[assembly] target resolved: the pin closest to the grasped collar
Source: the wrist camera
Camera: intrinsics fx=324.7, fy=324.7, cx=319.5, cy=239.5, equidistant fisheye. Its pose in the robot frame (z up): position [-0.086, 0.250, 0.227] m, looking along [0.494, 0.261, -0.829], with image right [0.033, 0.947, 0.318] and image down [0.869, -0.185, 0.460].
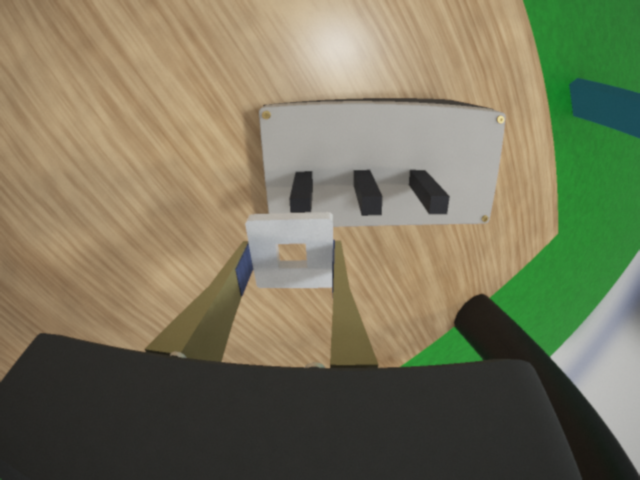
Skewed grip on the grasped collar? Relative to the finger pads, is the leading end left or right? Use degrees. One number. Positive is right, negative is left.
-2
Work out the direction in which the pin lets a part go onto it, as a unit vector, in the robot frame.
[0.00, 0.32, -0.95]
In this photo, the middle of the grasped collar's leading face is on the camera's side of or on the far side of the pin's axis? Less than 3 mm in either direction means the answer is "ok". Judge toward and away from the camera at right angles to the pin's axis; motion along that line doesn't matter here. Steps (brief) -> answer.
Leading end at (292, 248), pin at (300, 208)
Gap along the axis ≈ 42.7 mm
Pushed straight on, it lands at (298, 211)
Its miss has a component of 3.5 px away from the camera
Scale that way ≈ 1.53 px/mm
Offset = 3.5 / 1.53 = 2.3 mm
Answer: ok
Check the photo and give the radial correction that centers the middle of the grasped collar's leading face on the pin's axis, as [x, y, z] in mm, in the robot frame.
[-2.0, 1.4, 0.5]
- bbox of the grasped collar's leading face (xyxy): [247, 211, 333, 279]
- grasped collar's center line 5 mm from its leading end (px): (291, 254)
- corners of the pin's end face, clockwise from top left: (289, 198), (310, 198), (311, 217), (290, 217)
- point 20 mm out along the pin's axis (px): (298, 223)
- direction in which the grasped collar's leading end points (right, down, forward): [0.02, -0.53, 0.85]
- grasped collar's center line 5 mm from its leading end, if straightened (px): (292, 254)
